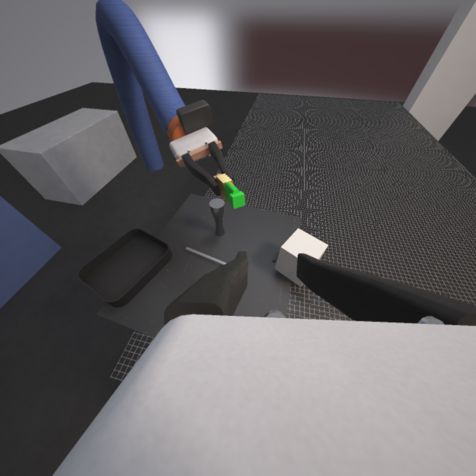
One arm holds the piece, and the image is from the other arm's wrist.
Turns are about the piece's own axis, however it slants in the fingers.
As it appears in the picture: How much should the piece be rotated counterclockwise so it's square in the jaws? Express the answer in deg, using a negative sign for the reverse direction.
11
